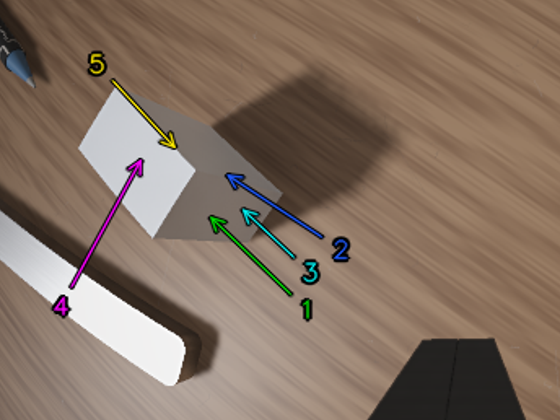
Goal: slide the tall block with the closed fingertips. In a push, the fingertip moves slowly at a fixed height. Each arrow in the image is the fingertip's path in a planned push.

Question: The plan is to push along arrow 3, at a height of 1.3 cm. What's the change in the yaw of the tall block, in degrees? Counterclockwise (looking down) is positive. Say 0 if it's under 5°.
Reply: 0
